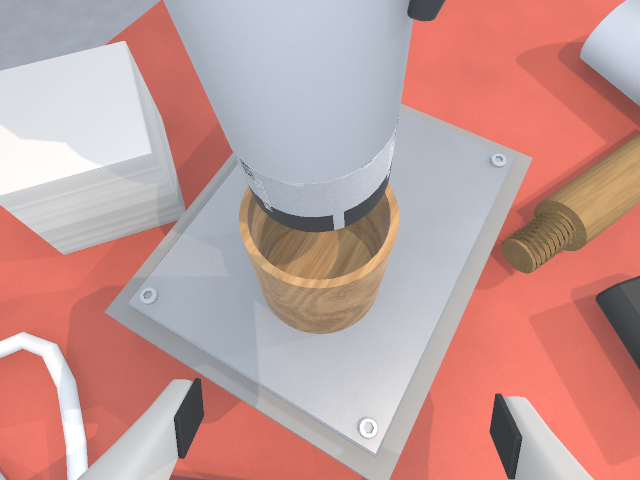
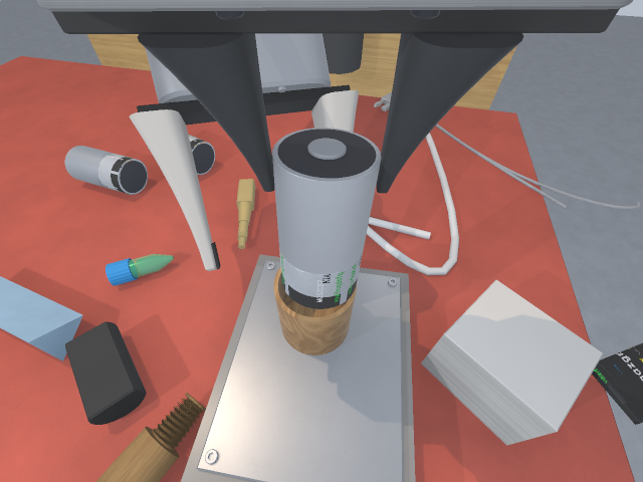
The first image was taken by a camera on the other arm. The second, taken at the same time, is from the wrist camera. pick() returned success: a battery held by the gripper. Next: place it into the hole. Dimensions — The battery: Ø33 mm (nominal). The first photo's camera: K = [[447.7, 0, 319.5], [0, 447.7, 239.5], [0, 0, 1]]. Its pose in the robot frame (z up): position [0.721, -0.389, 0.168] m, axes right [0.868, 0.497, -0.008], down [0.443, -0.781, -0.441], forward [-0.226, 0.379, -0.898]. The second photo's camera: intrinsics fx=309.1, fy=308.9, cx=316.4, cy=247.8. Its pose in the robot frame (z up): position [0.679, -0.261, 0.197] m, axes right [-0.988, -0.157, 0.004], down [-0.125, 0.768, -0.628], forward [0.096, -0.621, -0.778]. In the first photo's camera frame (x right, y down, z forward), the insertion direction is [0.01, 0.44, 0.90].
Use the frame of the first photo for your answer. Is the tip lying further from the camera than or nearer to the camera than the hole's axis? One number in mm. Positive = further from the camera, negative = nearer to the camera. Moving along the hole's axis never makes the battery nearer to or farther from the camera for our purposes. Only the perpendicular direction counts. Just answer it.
5

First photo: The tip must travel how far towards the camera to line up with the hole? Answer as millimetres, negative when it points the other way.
5

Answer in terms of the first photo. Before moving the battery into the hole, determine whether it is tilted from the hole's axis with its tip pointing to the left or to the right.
right

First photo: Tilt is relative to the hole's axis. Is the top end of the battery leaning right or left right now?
Left

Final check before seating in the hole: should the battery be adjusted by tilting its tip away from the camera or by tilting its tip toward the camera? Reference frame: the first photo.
It should be adjusted by tilting its tip 5° toward the camera.
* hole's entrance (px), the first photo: (318, 212)
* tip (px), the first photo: (318, 167)
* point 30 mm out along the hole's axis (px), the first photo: (317, 134)
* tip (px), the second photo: (319, 278)
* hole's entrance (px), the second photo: (315, 283)
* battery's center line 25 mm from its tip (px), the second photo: (321, 237)
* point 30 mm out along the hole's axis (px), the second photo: (315, 243)
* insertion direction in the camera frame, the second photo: [0.00, 0.63, 0.78]
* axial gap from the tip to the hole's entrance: 12 mm
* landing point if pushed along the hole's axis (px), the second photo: (319, 292)
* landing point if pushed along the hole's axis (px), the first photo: (319, 194)
